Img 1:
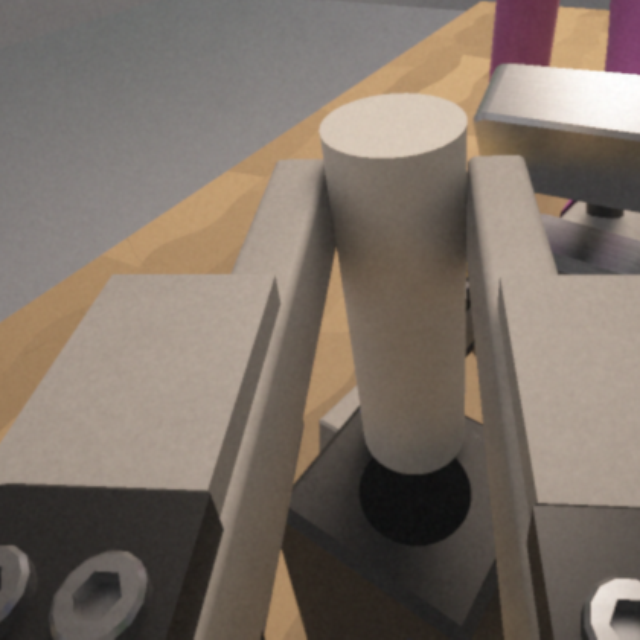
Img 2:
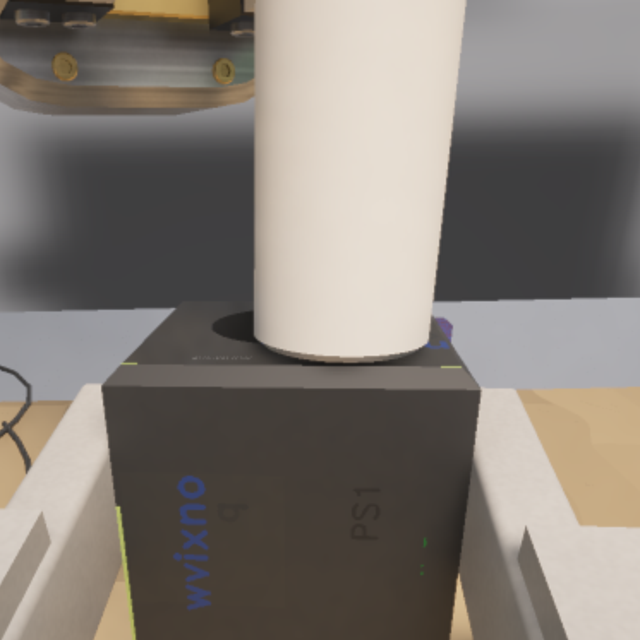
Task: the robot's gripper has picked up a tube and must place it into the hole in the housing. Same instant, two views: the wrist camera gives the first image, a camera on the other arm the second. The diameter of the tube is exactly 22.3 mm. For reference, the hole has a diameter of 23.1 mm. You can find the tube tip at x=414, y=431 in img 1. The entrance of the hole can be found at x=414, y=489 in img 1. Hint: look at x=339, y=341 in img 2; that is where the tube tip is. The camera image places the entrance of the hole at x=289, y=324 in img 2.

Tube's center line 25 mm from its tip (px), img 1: x=408, y=353
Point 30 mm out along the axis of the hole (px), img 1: x=412, y=393
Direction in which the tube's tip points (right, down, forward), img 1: [0.09, 0.82, 0.57]
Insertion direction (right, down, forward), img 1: [0.06, 0.82, 0.57]
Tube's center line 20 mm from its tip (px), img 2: x=348, y=175
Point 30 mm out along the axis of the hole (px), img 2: x=289, y=92
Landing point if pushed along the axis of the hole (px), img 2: x=339, y=345
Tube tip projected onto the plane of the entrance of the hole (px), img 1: x=414, y=432

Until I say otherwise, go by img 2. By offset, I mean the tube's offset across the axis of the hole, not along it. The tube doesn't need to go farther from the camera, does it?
Yes, it does.

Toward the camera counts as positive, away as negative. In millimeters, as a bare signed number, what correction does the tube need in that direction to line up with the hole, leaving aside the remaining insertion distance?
-12

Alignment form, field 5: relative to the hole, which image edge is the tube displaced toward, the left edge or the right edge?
Right edge

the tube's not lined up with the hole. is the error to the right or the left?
to the right

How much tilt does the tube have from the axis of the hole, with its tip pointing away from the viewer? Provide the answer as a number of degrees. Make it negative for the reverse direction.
-0.9
